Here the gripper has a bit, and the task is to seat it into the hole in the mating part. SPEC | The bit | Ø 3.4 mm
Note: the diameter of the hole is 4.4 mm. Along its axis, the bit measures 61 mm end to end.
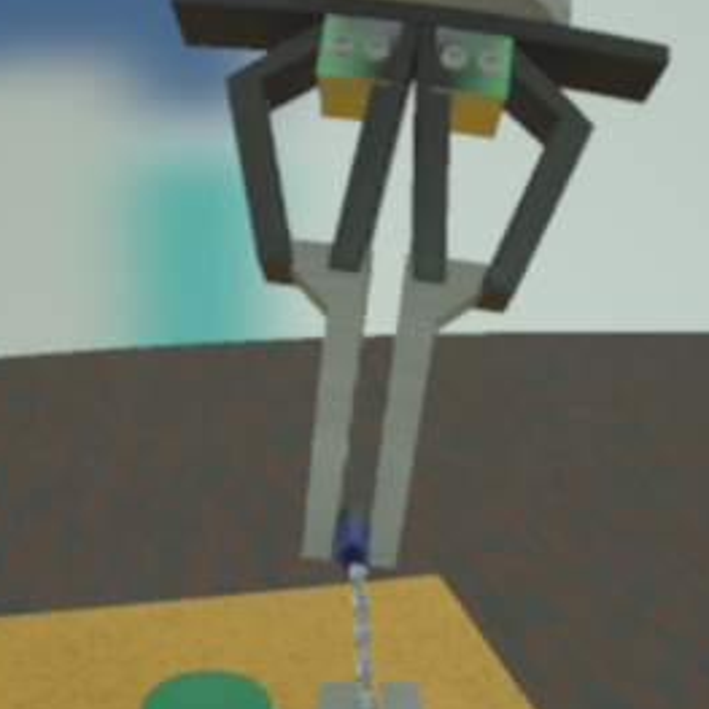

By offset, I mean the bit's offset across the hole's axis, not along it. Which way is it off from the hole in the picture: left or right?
Right
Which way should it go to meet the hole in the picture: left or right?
Left
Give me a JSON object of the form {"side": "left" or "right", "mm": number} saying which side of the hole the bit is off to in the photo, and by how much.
{"side": "right", "mm": 1}
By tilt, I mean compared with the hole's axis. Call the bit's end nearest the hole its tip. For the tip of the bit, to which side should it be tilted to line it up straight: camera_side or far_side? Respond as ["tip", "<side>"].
["tip", "far_side"]
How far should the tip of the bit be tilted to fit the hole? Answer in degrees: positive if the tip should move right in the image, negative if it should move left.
+2.8°
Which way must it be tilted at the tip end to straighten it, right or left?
right
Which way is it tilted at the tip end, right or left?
left
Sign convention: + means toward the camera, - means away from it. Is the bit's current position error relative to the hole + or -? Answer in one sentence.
The error is -.
